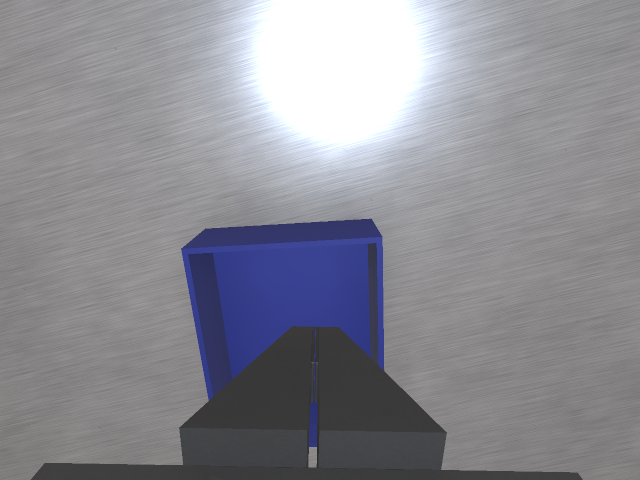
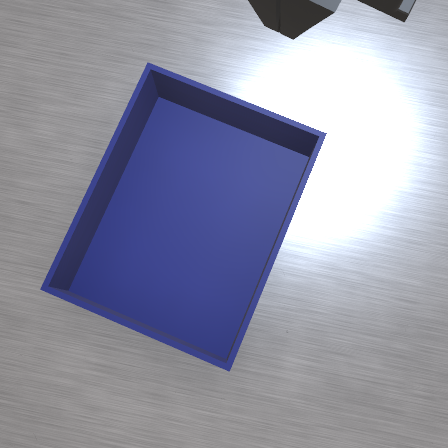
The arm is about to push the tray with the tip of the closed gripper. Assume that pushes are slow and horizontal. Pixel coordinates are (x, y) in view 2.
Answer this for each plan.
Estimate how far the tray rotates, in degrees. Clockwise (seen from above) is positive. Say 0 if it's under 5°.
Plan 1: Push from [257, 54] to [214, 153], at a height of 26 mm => 0
